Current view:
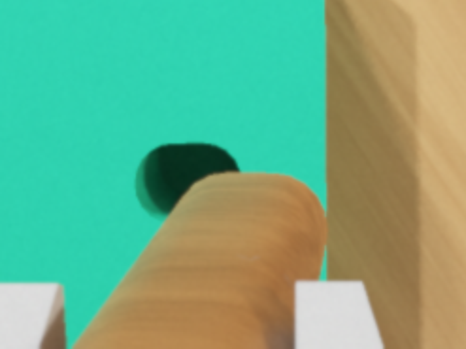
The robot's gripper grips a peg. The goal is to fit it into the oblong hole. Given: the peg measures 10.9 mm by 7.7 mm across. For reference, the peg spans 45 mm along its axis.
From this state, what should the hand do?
Tilt the peg's back end 4° right and 4° up in the image, pivoting on its leading end. Shift the peg 8 mm left and 3 mm down in the image. Then slide it straight in.
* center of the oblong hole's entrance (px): [188, 182]
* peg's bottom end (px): [250, 229]
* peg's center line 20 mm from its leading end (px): [208, 323]
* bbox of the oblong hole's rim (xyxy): [135, 142, 241, 223]
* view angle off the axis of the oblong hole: 9°
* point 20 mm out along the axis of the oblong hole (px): [167, 214]
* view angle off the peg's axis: 15°

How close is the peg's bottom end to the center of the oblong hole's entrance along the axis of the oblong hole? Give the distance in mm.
Unclear from nearly end-on: probably 35 to 50 mm. A side view would help.
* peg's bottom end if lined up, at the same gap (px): [134, 267]
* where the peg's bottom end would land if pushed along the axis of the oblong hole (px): [266, 157]
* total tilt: 6°
